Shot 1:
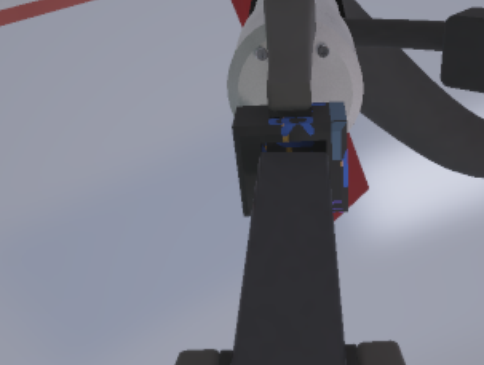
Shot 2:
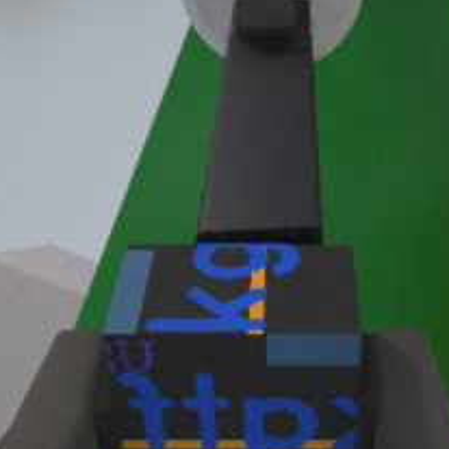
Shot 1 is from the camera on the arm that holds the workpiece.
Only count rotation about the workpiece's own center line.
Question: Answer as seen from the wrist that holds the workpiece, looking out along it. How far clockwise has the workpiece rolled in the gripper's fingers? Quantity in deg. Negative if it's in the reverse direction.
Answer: 3
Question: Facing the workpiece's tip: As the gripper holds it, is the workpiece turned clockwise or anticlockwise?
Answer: anticlockwise
